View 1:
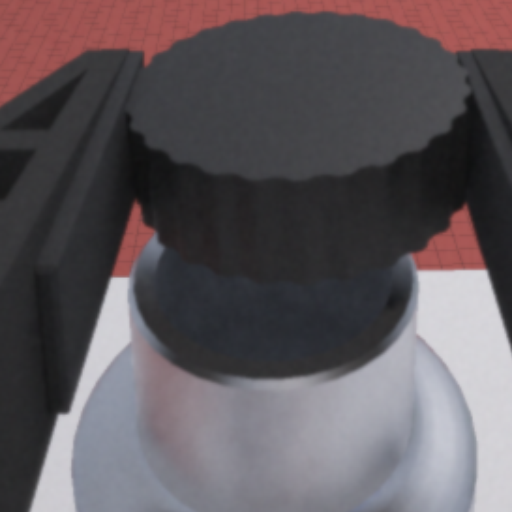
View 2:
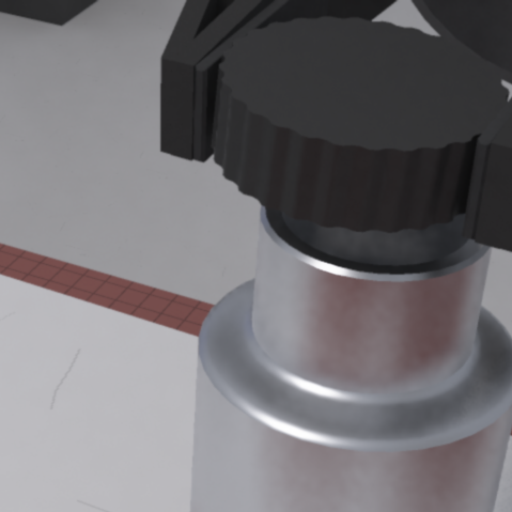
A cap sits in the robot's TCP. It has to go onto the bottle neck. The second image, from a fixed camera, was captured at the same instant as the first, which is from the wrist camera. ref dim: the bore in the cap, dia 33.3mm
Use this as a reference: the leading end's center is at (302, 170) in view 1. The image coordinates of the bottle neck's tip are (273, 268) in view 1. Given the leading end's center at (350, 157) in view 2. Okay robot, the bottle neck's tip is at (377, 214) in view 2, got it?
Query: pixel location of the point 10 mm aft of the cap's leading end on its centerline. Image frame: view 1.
(297, 91)

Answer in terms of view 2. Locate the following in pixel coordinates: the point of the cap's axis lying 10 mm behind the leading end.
(362, 88)

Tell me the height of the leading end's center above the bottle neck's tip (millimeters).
9.9 mm

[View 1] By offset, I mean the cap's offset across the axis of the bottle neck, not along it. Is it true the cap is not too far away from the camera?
No

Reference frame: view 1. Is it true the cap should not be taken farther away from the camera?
Yes

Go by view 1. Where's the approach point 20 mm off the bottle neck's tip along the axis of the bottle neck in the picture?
(272, 111)

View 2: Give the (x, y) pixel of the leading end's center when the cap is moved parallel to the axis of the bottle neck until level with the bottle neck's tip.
(343, 221)

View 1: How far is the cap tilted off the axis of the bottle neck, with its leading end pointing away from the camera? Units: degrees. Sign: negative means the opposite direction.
-0.3

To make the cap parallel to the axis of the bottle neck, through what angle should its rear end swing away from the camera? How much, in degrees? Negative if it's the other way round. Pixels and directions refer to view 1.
-0.3

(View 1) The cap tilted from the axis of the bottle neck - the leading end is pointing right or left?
Right

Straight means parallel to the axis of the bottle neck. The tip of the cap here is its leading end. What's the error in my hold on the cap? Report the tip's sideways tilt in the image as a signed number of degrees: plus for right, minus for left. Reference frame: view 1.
2.9°

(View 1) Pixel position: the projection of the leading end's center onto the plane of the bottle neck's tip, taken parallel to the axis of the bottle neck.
(302, 243)
